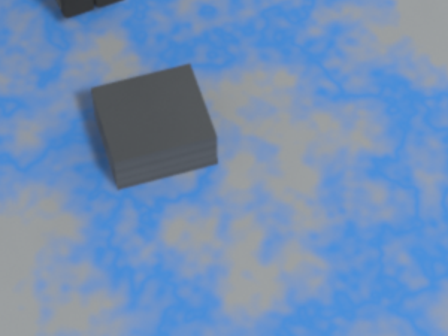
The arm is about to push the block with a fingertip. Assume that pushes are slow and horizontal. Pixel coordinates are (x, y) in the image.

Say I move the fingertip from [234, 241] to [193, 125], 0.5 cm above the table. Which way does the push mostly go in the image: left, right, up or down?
up

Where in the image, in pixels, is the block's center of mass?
[154, 126]

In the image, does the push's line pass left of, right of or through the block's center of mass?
Right of it

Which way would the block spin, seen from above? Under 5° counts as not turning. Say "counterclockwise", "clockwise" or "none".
counterclockwise
